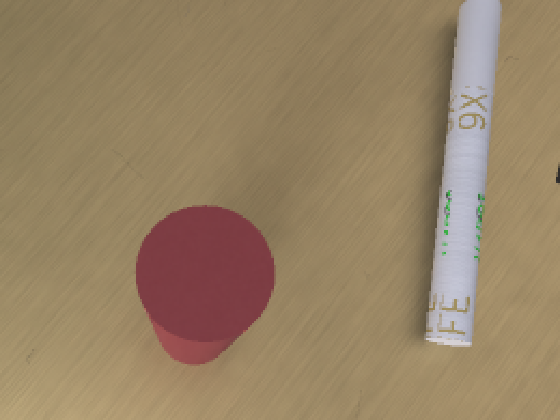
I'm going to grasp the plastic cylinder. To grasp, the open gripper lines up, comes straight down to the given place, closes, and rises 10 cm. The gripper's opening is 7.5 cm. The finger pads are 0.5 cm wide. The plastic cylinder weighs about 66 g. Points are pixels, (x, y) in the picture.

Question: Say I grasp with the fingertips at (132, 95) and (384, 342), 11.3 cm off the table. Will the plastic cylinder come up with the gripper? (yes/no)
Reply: no
